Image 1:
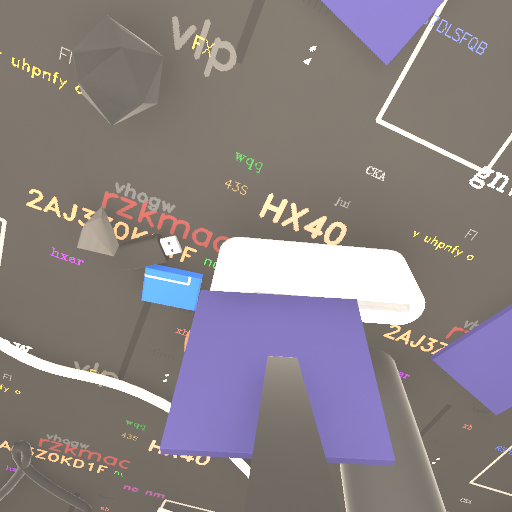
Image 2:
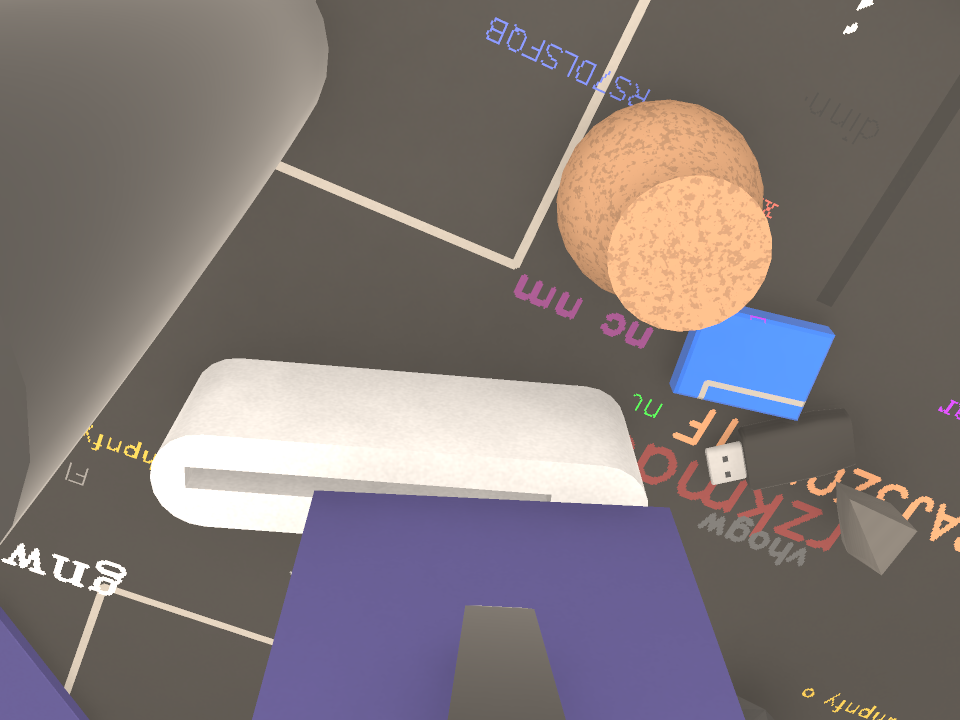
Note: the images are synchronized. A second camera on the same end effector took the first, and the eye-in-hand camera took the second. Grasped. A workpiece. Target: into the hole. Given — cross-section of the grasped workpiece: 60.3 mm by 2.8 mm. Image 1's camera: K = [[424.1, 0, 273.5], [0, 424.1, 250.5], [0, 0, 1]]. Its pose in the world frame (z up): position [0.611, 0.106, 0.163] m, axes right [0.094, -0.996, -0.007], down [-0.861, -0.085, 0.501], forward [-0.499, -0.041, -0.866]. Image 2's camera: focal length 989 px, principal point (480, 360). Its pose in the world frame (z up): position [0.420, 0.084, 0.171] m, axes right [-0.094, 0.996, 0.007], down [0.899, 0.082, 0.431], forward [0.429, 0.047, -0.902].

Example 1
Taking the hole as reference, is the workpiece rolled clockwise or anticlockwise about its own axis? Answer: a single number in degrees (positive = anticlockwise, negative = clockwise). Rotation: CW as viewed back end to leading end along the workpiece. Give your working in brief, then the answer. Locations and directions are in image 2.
Across its leading end, its midline runs from (314, 496) to (668, 513)
Matched to the hole, that would run from (314, 492) to (667, 518)
So it's rolled about 2° anticlockwise
Answer: +2

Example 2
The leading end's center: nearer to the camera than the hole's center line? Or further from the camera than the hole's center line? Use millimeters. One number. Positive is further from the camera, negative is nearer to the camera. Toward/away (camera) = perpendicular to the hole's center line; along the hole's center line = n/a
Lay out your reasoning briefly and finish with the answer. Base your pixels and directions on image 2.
Image 2: leading end at (492, 505), hole at (369, 491)
Image 1: leading end at (278, 297), hole at (332, 302)
Let g be the gap along the axis, d the offset away from image 2's camera, and s the offset to the right in image 2
s ≈ 21.0 mm
In image 2 it looks -0.9 mm out along the axis: 0.55 g + 0.83 d - 0.09 s = -0.9
In image 1 it looks -5.4 mm out along the axis: 0.61 g - 0.76 d - 0.23 s = -5.4
Solving: g = 0.3 mm, d = 1.0 mm
Answer: +1.0

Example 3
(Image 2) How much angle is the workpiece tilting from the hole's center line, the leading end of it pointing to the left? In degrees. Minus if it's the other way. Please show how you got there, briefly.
Leading end at (492, 505)
20 mm back along its center line: (495, 575)
If it were straight, that would be at (494, 579)
The difference has a component of 0.5 px to the right
At about 6.59 px/mm, that's 0.5 / 6.59 = 0.1 mm
Its back end leans asin(0.1 / 20) = 0° that way
Answer: 0

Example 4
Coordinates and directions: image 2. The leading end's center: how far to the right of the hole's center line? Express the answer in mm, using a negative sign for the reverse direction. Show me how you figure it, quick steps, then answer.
Leading end at (492, 505), hole at (369, 491)
Gap along the axis ≈ 0.3 mm
Pushed straight in, it lands at (492, 504)
Its miss has a component of 124.0 px to the right
Scale that way ≈ 5.9 px/mm
Offset = 124.0 / 5.9 = 21.0 mm
Answer: +21.0

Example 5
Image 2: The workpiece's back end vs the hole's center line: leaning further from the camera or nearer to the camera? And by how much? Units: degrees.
Nearer, 2 deg

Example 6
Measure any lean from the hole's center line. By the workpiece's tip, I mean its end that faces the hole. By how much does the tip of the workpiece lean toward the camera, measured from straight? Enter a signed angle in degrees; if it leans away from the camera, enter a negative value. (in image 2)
-2°

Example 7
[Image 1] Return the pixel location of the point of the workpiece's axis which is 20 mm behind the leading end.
(278, 333)

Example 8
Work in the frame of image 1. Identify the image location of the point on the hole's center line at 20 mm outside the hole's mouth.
(338, 336)

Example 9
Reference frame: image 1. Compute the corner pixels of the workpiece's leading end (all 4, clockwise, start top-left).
(200, 289), (356, 298), (355, 304), (201, 295)

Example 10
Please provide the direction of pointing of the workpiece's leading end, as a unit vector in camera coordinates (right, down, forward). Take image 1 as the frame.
[0.01, -0.53, 0.84]

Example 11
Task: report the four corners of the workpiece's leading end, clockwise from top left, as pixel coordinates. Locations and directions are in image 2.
(314, 489), (669, 506), (667, 520), (314, 503)

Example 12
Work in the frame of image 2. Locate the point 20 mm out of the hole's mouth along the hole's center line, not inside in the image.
(356, 564)

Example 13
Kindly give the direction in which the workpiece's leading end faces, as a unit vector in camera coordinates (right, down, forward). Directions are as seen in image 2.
[-0.01, -0.39, 0.92]

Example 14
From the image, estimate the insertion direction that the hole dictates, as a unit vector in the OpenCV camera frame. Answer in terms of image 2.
[-0.01, -0.43, 0.90]

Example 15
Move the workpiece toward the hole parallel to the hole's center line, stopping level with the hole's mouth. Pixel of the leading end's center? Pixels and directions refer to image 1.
(278, 296)

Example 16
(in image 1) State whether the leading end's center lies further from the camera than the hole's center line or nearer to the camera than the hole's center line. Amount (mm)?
Nearer, 5.1 mm

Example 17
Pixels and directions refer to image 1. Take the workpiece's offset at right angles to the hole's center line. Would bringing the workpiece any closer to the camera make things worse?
Yes
